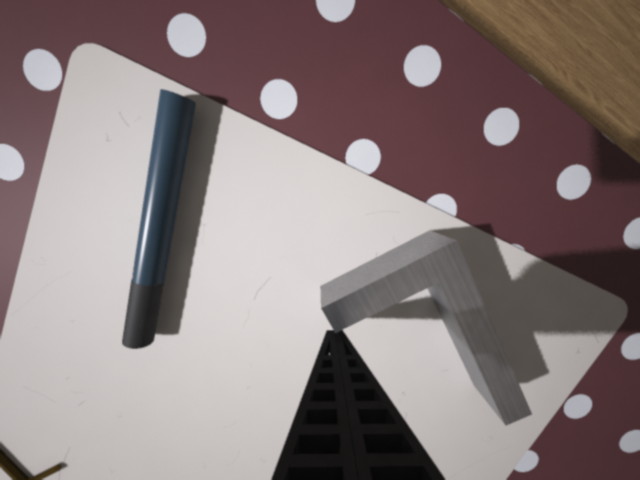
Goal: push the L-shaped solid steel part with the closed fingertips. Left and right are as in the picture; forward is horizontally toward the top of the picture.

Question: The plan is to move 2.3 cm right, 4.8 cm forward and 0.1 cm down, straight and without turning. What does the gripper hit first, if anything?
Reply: The L-shaped solid steel part

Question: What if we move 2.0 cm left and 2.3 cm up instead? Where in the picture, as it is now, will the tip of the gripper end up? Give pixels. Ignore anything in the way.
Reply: (295, 362)

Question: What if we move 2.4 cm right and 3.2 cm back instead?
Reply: (375, 385)
